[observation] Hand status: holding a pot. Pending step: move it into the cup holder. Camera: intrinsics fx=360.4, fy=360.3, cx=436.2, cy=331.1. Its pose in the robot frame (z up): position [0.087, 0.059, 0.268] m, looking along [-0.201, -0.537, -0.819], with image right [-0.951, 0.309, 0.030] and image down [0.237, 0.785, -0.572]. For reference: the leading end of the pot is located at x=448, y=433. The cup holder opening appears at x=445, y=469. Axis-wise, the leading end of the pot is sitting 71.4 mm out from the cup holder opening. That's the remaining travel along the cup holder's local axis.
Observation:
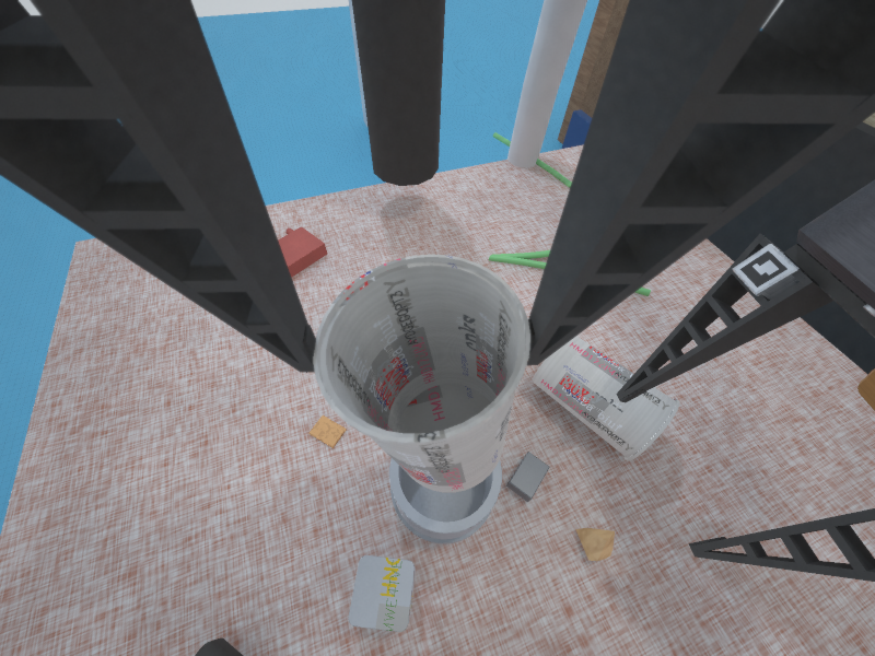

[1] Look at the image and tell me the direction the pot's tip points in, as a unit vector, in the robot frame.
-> [-0.15, 0.01, -0.99]
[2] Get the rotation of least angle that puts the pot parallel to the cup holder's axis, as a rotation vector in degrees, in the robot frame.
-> [0, -9, 0]
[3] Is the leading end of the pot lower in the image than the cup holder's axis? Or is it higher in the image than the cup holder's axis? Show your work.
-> Tip at x=448, y=433, cup holder at x=445, y=469
Gap along the axis ≈ 71.4 mm
Pushed straight in, it lands at x=442, y=473
Its miss has a component of 4.0 px toward the bottom of the picture
Scale that way ≈ 1.7 px/mm
Offset = 4.0 / 1.7 = 2.4 mm
Answer: Lower
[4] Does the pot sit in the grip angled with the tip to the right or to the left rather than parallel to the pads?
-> Right
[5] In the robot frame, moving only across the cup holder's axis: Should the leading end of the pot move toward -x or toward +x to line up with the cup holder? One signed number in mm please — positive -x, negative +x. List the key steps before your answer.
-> Move to the right ≈ 2.3 mm, along [-0.95, 0.31, 0.00]
Move toward the bottom of the picture ≈ -2.4 mm, along [0.31, 0.95, 0.00]
x: 2.3 × -0.95 + -2.4 × 0.31 = -2.9 mm
Answer: 2.9
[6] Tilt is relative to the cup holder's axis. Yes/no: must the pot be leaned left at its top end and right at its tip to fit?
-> no
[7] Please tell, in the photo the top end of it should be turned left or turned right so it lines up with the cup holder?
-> right
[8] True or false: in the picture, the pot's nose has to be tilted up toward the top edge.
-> False
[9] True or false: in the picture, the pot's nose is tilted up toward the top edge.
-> True
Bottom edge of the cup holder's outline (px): x=446, y=521
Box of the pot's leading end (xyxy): [395, 383, 504, 492]
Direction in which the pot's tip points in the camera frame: [0.12, 0.54, 0.84]
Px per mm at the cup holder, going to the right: 1.6
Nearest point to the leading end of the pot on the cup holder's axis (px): x=453, y=428
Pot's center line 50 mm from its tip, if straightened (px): x=457, y=382
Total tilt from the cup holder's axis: 9°
